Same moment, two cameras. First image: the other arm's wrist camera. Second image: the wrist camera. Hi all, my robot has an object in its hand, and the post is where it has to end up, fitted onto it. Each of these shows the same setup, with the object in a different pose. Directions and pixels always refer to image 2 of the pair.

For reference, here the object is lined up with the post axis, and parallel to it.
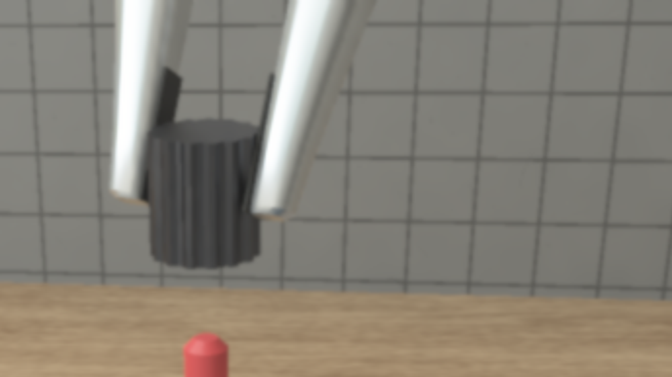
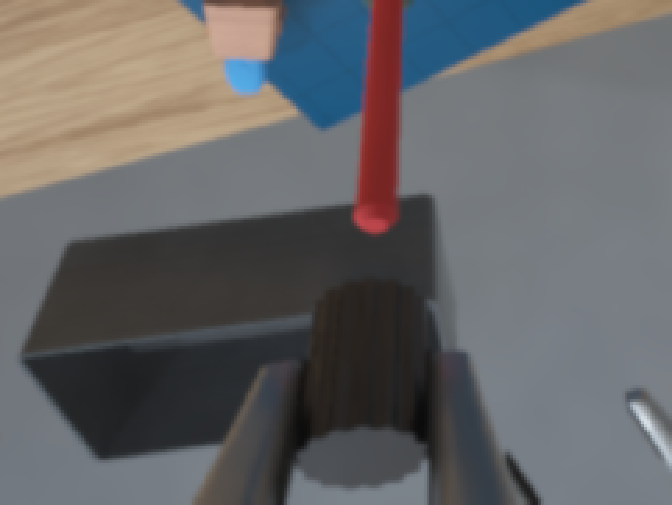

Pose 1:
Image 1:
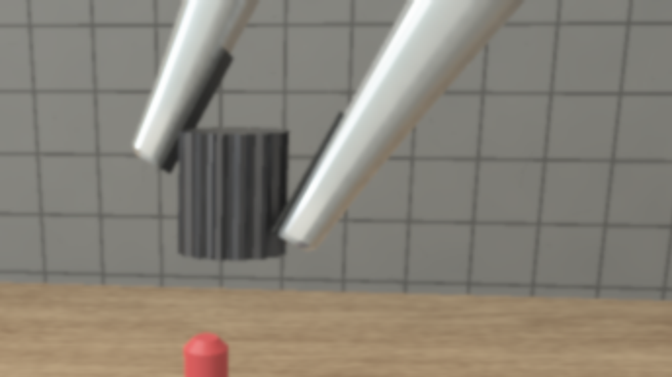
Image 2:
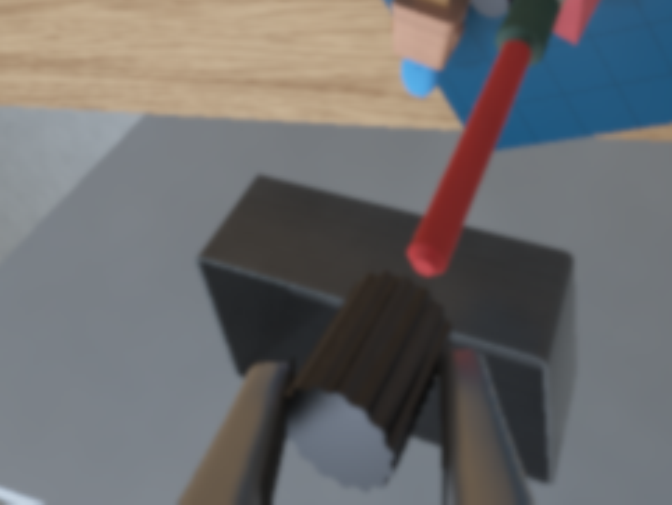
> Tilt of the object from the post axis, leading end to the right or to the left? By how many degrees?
right, 5°

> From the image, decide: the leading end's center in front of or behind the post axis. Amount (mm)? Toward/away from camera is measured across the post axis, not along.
in front, 7.5 mm

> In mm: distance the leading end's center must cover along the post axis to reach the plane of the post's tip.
13.9 mm

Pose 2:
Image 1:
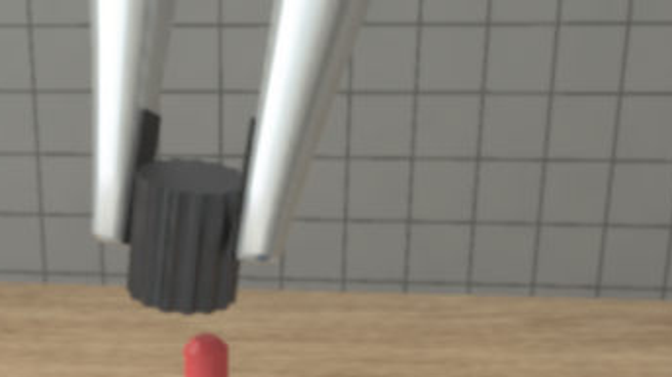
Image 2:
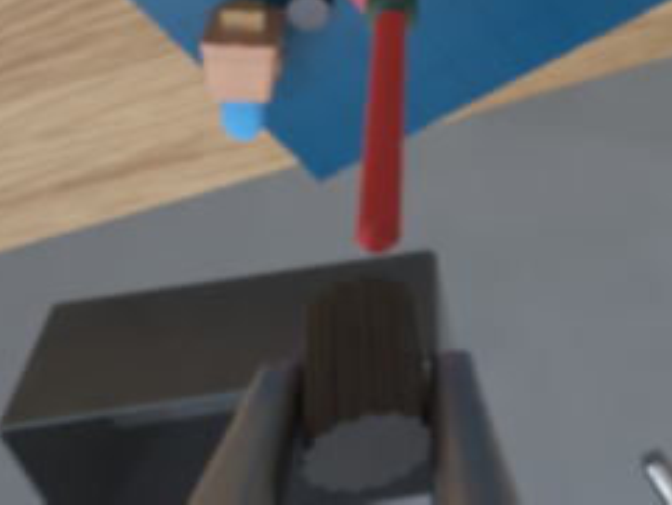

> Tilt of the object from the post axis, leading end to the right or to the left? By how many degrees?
left, 7°

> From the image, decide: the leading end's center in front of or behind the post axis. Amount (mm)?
behind, 4.6 mm

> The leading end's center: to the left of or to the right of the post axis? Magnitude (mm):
left, 2.3 mm

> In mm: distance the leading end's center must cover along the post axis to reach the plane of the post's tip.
9.3 mm

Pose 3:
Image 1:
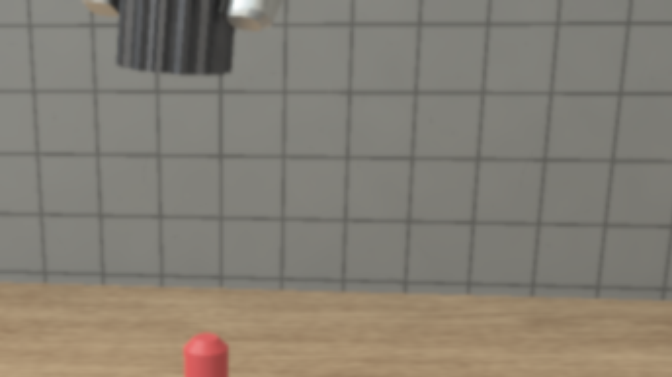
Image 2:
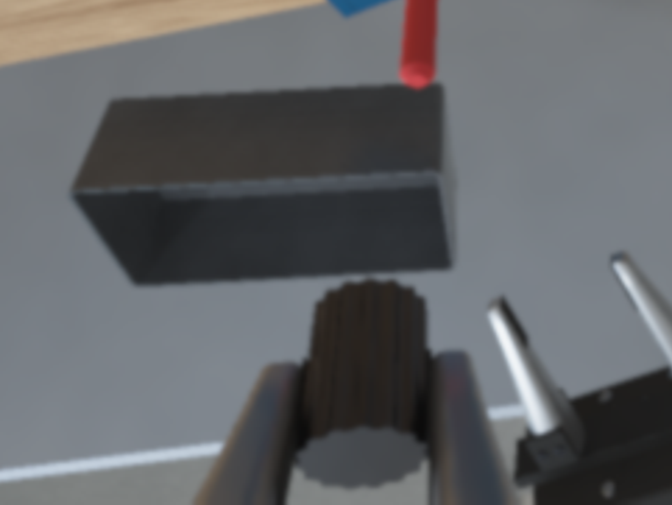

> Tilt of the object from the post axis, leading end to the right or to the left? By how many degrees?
left, 2°

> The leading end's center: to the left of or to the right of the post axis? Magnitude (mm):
left, 5.6 mm

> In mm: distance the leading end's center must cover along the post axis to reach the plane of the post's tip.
47.1 mm

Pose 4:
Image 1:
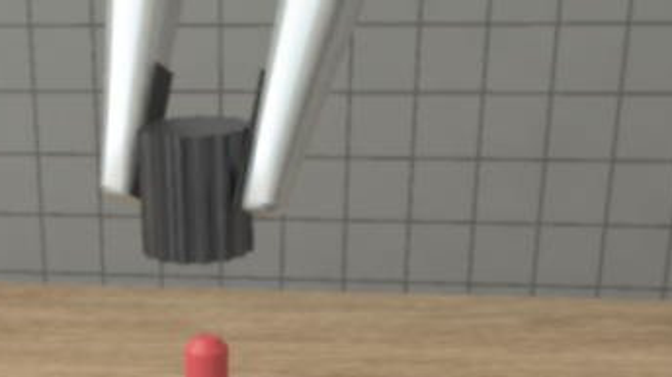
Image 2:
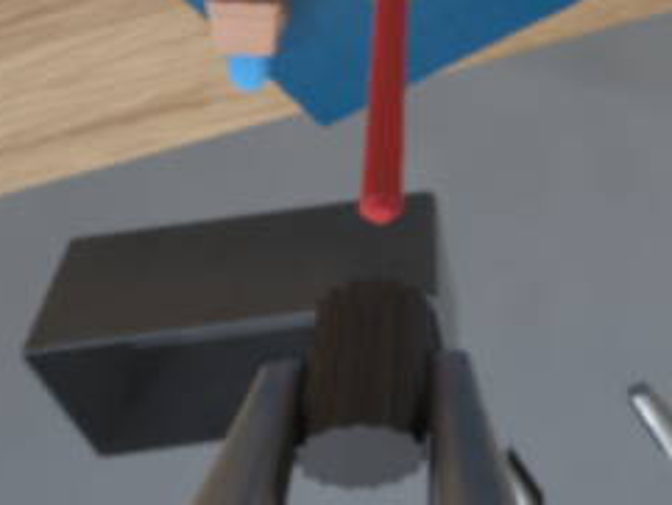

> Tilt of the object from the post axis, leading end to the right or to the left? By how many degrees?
right, 2°

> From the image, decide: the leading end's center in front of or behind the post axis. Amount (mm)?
behind, 1.6 mm

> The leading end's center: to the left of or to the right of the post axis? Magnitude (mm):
left, 0.5 mm

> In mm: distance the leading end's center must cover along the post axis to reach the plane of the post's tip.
16.7 mm
